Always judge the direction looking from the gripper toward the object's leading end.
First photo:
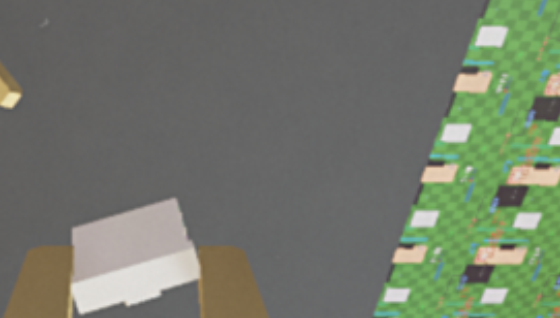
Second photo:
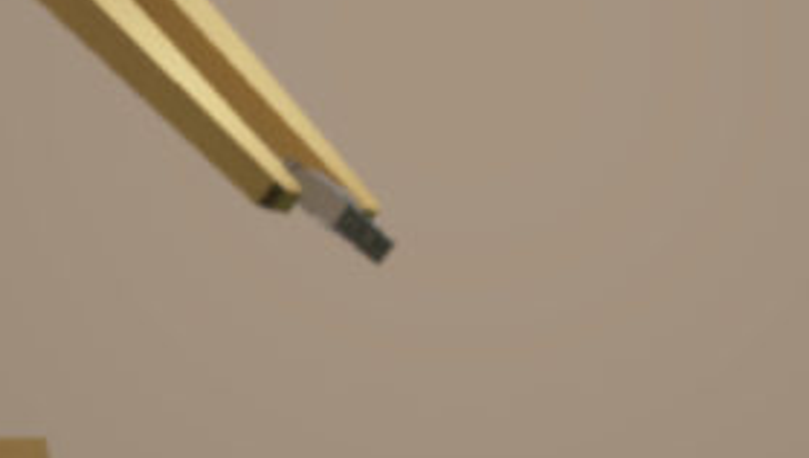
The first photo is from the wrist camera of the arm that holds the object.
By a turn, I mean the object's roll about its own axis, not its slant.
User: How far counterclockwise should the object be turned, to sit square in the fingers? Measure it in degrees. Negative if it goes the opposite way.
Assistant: -15
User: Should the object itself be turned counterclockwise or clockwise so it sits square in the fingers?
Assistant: Clockwise
